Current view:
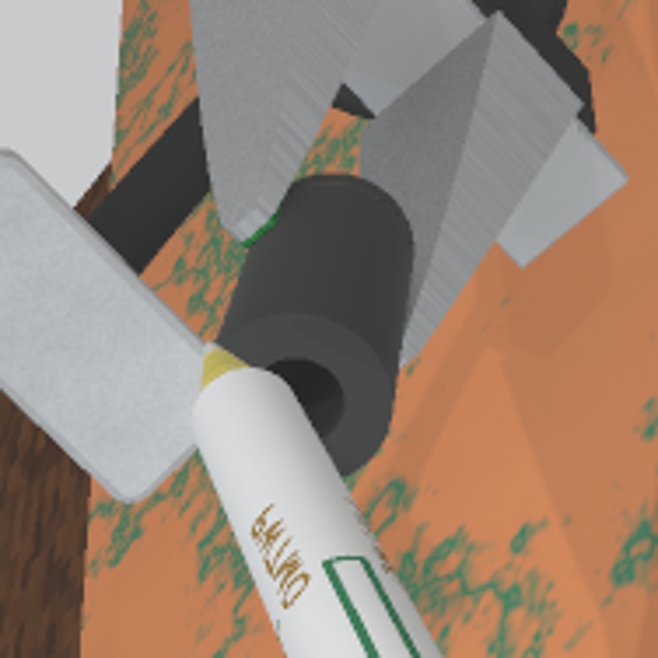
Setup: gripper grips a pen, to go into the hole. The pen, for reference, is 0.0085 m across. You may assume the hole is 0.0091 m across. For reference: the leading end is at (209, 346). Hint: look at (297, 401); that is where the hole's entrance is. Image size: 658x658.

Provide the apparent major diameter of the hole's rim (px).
97 px

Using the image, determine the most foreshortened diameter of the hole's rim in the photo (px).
86 px

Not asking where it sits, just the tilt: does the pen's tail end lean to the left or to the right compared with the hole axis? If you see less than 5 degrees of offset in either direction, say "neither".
Right

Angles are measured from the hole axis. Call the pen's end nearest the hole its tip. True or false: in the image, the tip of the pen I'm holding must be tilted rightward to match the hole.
True

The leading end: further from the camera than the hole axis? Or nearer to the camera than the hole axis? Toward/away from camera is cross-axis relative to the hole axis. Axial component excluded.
Nearer

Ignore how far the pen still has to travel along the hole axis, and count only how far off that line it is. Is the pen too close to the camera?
Yes.

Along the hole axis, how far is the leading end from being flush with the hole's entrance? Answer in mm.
11.8 mm

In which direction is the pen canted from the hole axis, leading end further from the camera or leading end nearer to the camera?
Further

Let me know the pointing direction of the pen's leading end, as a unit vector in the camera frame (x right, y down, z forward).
[-0.32, -0.32, 0.89]

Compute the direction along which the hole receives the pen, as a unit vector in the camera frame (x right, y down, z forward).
[0.00, -0.37, 0.93]

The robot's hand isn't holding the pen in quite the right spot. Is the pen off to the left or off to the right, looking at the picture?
It's off to the left.

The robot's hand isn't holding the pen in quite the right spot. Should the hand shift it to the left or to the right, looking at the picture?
It should shift it to the right.

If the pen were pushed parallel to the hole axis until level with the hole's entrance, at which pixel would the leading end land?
(228, 293)

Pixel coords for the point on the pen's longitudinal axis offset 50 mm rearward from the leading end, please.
(348, 628)
